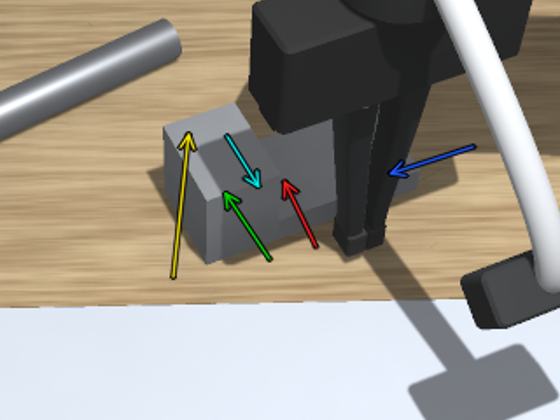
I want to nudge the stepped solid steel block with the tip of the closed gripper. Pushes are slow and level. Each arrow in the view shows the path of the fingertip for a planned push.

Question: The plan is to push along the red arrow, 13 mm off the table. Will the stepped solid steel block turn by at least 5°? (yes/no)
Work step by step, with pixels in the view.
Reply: The push goes from (315, 246) to (284, 182).
In the view, it goes mostly up.
The center of mass is at (261, 177). Projected to the push's height, it's at (261, 186).
The push's line passes right of the center of mass.
Pushing up, right of the center of mass, turns it counterclockwise.
Answer: yes
